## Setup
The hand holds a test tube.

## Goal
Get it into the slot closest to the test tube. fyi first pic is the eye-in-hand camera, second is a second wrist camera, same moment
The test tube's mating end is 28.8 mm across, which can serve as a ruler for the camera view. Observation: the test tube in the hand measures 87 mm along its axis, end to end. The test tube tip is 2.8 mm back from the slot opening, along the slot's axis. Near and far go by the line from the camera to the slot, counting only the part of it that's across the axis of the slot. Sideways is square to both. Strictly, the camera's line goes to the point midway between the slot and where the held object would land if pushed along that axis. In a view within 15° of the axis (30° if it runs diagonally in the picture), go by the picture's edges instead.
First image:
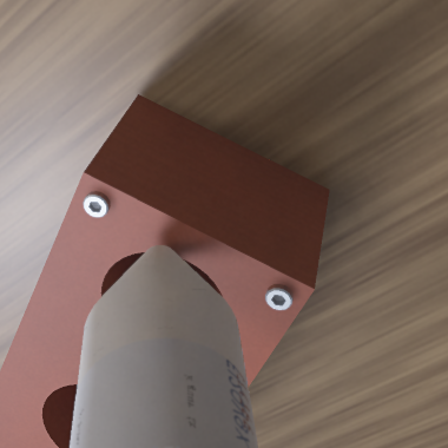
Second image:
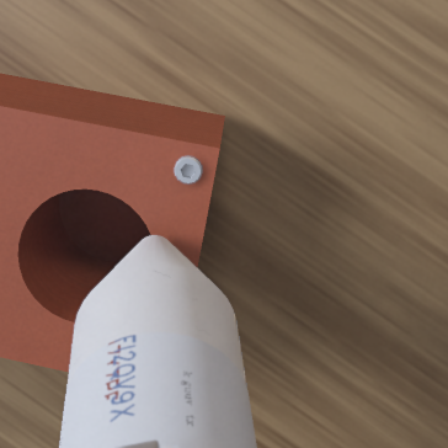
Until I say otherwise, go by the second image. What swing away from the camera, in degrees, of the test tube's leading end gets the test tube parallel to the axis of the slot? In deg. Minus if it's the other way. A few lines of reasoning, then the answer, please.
Leading end at (154,250)
30 mm back along its center line: (156,349)
If it were straight, that would be at (134,308)
The difference has a component of 31.1 px away from the camera
At about 5.53 px/mm, that's 31.1 / 5.53 = 5.6 mm
Its back end leans asin(5.6 / 30) = 11° that way, so its leading end points toward the camera
Answer: 11
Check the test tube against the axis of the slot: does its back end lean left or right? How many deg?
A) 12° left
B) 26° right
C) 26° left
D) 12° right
D
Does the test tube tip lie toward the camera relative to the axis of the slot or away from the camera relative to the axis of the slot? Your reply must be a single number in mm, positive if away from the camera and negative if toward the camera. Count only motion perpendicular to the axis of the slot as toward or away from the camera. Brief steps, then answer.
The second image: leading end at (154,250), slot at (86,257)
The first image: leading end at (159,259), slot at (162,306)
Let g be the gap along the axis, d the offset away from the second image's camera, and s the offset to the right in the second image
s ≈ 12.3 mm
In the second image it looks -8.2 mm out along the axis: 0.38 g + 0.92 d - 0.08 s = -8.2
In the first image it looks -8.7 mm out along the axis: 0.68 g + 0.24 d - 0.69 s = -8.7
Solving: g = 2.9 mm, d = -9.0 mm
Answer: -9.0
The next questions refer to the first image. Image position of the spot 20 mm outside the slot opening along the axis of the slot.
(137,369)
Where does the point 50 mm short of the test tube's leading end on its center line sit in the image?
(163,441)
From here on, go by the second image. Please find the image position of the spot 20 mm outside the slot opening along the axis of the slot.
(65,293)
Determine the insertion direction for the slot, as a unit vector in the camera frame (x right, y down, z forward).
[0.10, -0.12, 0.99]
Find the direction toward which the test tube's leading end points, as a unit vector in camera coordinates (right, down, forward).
[-0.02, -0.37, 0.93]
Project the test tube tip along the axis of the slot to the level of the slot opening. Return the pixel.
(156,245)
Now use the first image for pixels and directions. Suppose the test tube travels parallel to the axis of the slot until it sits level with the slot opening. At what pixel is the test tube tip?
(163,251)
